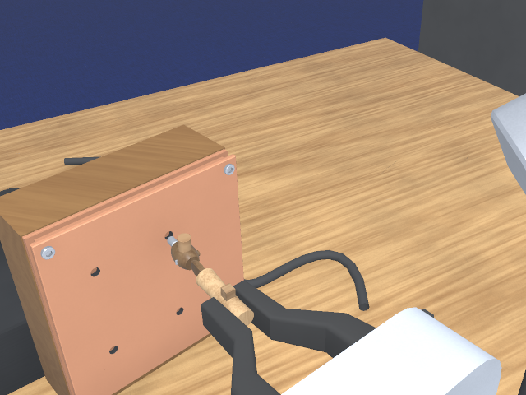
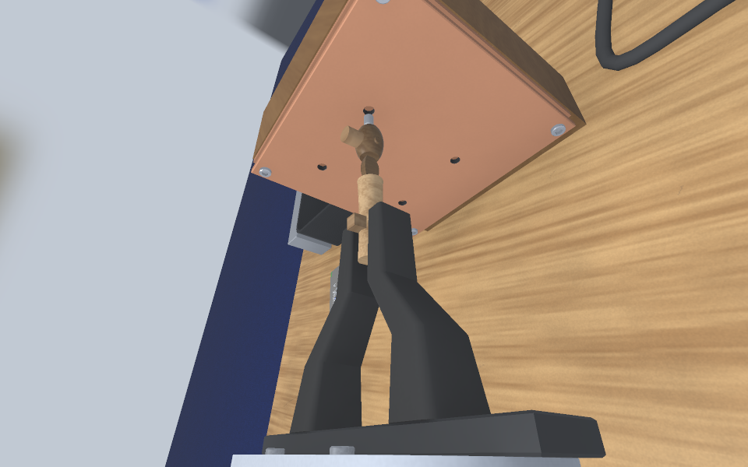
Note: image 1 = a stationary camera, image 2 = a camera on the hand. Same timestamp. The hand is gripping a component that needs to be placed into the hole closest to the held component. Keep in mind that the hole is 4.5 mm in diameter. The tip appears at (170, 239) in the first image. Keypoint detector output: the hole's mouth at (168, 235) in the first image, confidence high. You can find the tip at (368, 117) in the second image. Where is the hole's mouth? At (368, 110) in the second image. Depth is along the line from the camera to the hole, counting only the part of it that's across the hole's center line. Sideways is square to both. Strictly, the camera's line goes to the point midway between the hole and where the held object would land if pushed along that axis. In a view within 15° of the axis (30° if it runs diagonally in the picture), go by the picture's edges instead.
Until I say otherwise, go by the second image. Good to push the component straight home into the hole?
Not yet. Swing the component's back end 7 degrees towards the camera, pivoting on its tip. Shift the component 1.0 mm towards the camera. Then guide it straight in.
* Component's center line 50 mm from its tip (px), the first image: (226, 300)
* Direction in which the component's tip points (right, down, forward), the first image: [-0.59, -0.49, 0.64]
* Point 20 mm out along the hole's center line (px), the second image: (369, 144)
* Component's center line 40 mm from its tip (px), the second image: (370, 199)
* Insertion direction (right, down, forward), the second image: [-0.01, -0.84, 0.55]
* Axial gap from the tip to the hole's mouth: 2.7 mm
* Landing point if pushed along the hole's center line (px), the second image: (368, 112)
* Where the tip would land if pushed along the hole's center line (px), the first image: (167, 237)
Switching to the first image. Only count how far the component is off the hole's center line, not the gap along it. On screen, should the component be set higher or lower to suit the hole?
higher
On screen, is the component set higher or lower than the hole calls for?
lower
